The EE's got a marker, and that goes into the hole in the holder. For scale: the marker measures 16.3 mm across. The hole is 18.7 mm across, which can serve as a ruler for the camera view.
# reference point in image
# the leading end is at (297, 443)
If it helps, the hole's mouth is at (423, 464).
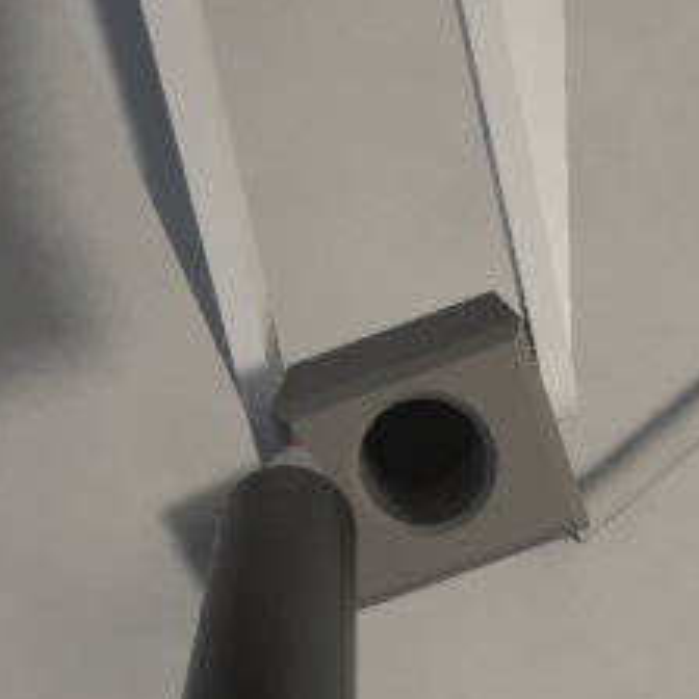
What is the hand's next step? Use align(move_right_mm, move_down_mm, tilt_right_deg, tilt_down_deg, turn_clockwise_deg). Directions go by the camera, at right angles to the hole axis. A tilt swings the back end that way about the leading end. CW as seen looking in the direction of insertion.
align(17.5, 4.6, 0, -9, 0)
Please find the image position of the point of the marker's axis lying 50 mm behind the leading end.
(281, 595)
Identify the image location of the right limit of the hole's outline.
(488, 463)
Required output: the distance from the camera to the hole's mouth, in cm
22.2 cm
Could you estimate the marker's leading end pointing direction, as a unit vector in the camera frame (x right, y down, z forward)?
[-0.08, -0.48, 0.88]
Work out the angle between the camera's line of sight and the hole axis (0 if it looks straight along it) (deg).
11°
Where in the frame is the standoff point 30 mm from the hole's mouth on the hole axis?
(431, 508)
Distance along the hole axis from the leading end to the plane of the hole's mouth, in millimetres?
Can't tell exactly from nearly end-on: probably 3 to 26 mm. A look from the side would help.
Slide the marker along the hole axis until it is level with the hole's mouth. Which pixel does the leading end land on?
(299, 434)
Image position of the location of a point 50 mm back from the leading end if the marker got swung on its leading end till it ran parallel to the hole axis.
(275, 524)
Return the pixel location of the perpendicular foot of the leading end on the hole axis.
(425, 474)
